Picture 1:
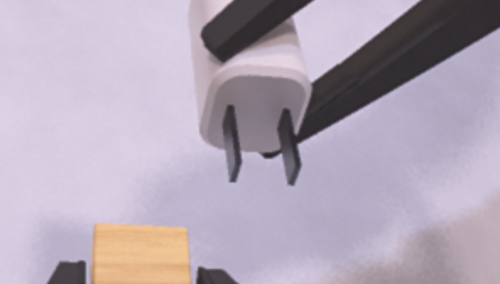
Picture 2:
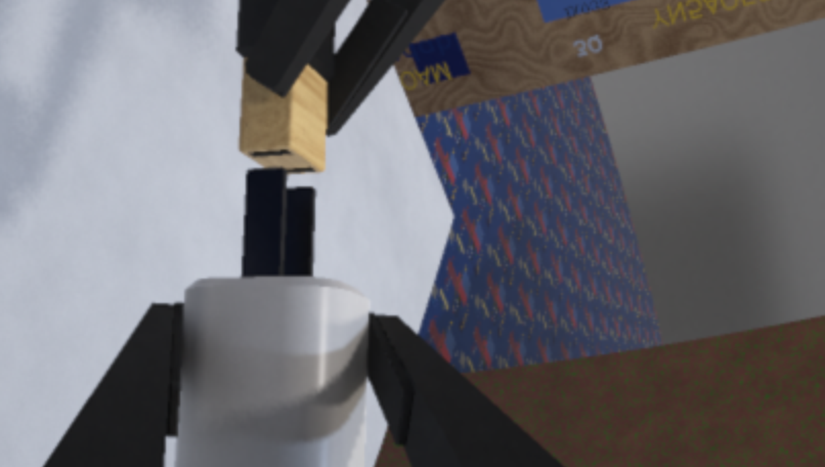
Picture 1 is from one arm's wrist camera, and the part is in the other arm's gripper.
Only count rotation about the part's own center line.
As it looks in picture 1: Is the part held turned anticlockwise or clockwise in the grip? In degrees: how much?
Clockwise, 29°
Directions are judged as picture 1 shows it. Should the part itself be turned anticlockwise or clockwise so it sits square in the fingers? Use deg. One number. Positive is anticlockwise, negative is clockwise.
29
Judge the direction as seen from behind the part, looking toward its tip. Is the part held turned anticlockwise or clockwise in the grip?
Anticlockwise
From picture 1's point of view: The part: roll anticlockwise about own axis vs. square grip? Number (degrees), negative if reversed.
-29
